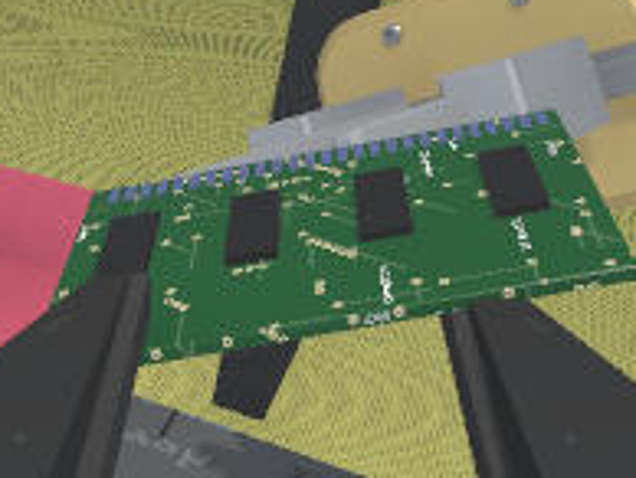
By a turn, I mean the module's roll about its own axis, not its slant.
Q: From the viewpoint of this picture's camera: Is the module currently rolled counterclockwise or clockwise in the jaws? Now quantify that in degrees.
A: counterclockwise, 11 deg

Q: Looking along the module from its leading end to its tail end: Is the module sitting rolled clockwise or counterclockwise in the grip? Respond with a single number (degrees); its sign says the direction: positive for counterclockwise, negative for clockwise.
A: -11

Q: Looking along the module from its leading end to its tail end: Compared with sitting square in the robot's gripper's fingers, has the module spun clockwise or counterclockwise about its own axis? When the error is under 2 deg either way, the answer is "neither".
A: clockwise

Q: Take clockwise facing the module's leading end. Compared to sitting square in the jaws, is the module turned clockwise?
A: yes
